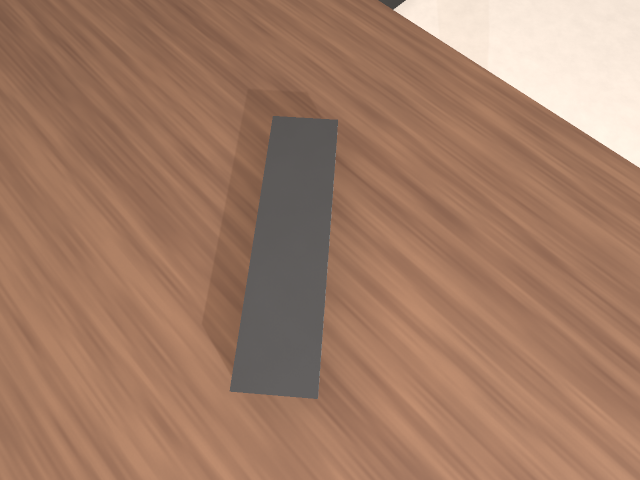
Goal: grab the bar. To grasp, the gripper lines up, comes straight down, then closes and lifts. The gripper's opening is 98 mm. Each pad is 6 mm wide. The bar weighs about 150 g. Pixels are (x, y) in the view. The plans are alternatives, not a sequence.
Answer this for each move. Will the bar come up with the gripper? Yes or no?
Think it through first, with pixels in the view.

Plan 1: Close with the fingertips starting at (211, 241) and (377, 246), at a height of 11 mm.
Way in: clear.
The fingers overlap it by 14 mm from their tips.
Width at the pads: 41 mm
Once gripped, the pads press on it head-on.
Weight: about 150 g
Center of mass: (293, 243), 0 mm horizontally from the middle of where it's gripped
The pads can hold that.
Answer: Yes

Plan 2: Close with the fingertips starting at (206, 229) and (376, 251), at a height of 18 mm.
Way in: clear.
The fingers overlap it by 6 mm from their tips.
Width at the pads: 41 mm
Once gripped, the pads press on it head-on.
Weight: about 150 g
Center of mass: (293, 243), 1 mm horizontally from the middle of where it's gripped
The pads can hold that.
Answer: Yes

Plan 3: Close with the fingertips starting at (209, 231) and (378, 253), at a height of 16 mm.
Way in: clear.
The fingers overlap it by 8 mm from their tips.
Width at the pads: 41 mm
Once gripped, the pads press on it head-on.
Weight: about 150 g
Center of mass: (293, 243), 1 mm horizontally from the middle of where it's gripped
The pads can hold that.
Answer: Yes

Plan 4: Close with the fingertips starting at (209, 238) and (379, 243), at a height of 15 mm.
Way in: clear.
The fingers overlap it by 10 mm from their tips.
Width at the pads: 41 mm
Once gripped, the pads press on it head-on.
Weight: about 150 g
Center of mass: (293, 243), 2 mm horizontally from the middle of where it's gripped
The pads can hold that.
Answer: Yes

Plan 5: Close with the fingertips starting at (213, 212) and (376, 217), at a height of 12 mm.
Way in: clear.
The fingers overlap it by 12 mm from their tips.
Width at the pads: 41 mm
Once gripped, the pads press on it head-on.
Weight: about 150 g
Center of mass: (293, 243), 19 mm horizontally from the middle of where it's gripped
The pads can hold that.
Answer: Yes

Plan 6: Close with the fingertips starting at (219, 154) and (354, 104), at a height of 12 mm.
Way in: clear.
The fingers overlap it by 12 mm from their tips.
They only catch its edge, so the first finger pushes it aside.
Answer: No
